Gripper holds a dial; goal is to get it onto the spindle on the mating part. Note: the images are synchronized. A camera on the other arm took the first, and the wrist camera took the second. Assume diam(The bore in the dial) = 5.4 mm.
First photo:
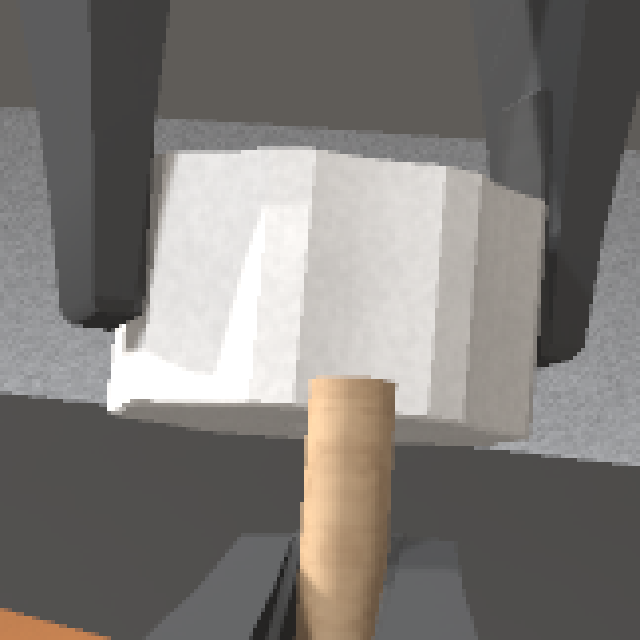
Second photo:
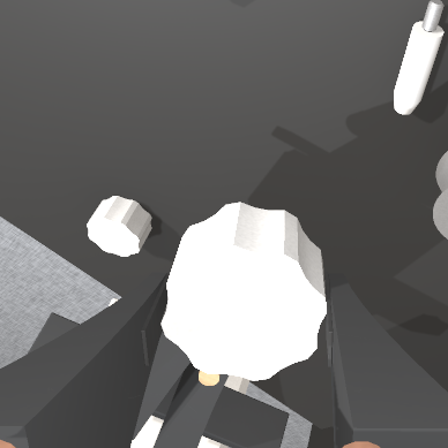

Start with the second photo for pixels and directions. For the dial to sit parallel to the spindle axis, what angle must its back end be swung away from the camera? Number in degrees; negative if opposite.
-2

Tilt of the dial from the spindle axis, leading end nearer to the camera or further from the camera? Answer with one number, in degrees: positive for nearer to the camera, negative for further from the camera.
+2

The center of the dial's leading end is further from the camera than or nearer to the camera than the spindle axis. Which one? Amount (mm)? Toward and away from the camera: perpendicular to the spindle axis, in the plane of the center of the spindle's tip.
33 mm nearer

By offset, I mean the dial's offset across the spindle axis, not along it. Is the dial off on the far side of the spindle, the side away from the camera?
No

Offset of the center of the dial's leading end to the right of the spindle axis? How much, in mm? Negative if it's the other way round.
+5
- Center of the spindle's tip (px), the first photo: (353, 382)
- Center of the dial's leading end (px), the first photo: (318, 427)
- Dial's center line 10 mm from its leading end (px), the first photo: (330, 296)
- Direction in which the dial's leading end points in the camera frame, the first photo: [-0.06, 0.98, -0.19]
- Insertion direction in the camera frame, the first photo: [-0.03, 0.97, -0.22]
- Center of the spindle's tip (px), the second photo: (208, 377)
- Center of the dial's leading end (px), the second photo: (249, 266)
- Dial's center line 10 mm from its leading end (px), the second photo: (246, 293)
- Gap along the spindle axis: 1 mm
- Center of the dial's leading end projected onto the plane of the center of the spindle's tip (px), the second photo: (250, 264)
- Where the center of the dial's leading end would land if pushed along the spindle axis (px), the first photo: (318, 438)
